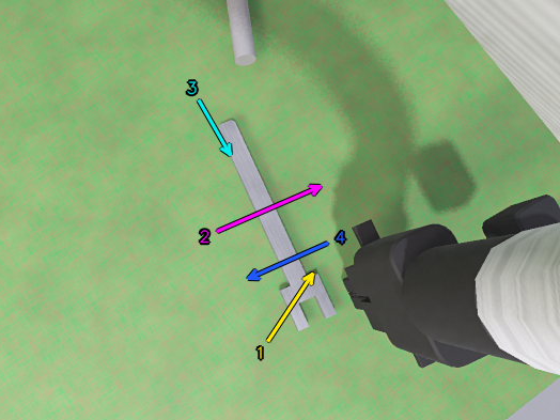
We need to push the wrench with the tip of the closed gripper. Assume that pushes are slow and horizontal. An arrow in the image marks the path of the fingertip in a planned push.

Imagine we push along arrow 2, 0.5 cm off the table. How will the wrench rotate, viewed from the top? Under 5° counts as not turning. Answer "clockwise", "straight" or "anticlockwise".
clockwise
